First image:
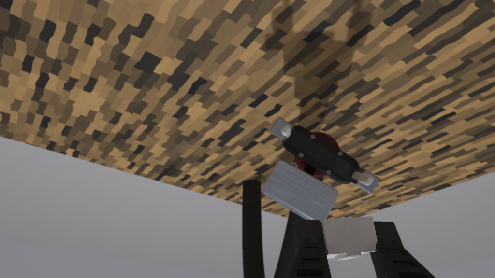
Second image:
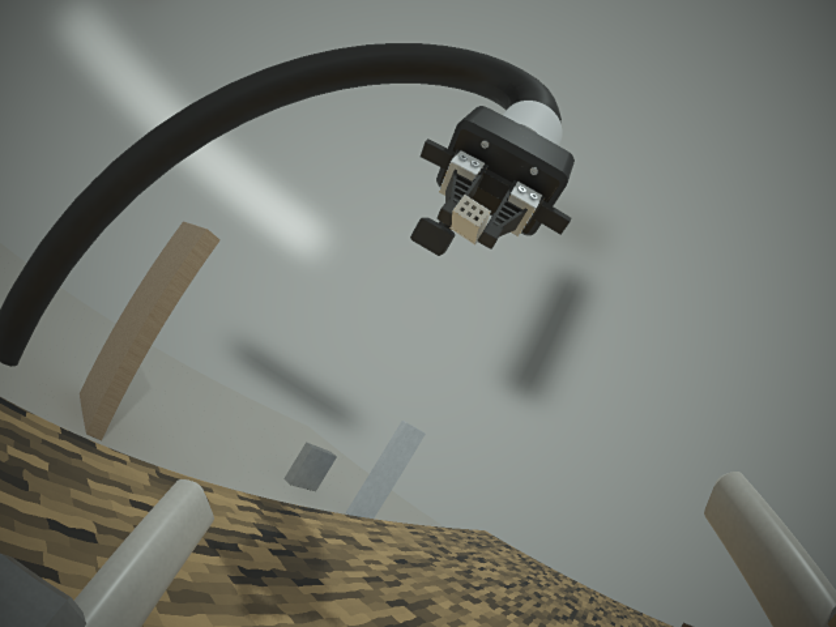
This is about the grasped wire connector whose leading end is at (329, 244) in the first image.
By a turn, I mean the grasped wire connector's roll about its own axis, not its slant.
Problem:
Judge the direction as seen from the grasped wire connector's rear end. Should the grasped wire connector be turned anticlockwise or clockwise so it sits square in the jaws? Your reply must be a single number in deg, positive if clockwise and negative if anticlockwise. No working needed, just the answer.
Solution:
5
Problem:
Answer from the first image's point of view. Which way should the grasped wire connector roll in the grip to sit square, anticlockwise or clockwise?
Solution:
clockwise
